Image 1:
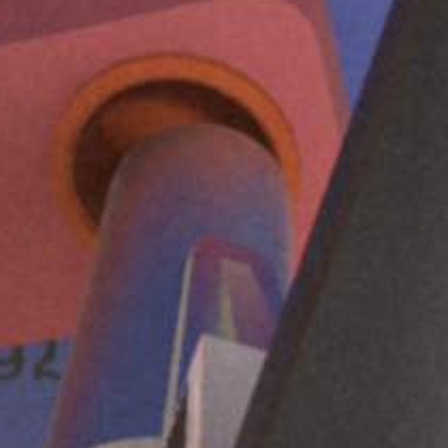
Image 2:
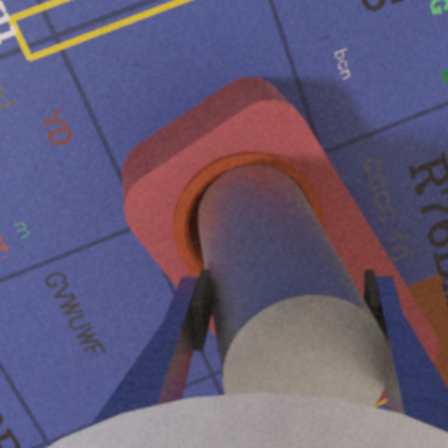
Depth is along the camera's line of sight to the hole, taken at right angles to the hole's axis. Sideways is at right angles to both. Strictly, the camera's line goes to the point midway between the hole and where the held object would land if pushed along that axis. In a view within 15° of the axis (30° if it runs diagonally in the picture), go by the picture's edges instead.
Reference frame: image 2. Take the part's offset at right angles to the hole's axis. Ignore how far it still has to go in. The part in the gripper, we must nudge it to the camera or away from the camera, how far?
Away from the camera, 4.4 mm.
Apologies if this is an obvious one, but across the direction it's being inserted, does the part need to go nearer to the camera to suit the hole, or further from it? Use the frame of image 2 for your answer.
further
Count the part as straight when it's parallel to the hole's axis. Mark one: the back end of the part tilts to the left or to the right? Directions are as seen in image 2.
left
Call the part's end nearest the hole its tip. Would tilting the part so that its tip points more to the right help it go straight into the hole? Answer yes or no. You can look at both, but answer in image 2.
no
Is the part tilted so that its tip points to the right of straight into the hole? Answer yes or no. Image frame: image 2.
yes
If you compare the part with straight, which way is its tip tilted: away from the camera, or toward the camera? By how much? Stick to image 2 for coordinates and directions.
Away from the camera, 2 degrees
